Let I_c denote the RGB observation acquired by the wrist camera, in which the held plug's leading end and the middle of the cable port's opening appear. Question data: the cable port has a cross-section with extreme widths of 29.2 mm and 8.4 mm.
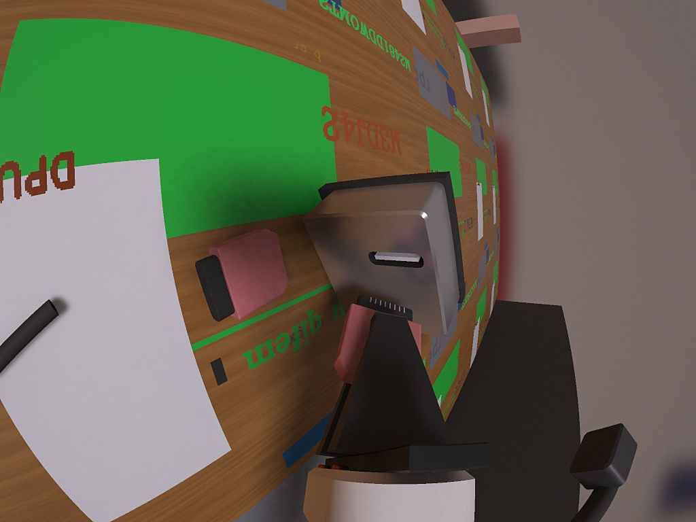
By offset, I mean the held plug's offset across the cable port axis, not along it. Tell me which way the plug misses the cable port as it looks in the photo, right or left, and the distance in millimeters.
Right, 7.5 millimeters
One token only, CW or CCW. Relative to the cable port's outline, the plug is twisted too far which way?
CW
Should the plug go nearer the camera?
Yes
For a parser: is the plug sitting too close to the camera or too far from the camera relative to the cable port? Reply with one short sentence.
It is too far from the camera.
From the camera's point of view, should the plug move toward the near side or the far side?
Toward the near side.
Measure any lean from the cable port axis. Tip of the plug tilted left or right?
Left
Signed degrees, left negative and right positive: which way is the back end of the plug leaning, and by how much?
+16.6°
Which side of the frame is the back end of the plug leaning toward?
Right
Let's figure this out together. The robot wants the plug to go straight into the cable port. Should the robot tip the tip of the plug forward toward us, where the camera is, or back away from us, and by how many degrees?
Forward toward us, 11.5 degrees.
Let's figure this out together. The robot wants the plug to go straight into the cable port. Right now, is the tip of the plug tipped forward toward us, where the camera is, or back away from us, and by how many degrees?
Back away from us, 11.5 degrees.
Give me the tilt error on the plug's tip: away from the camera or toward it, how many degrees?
Away from the camera, 11.5°
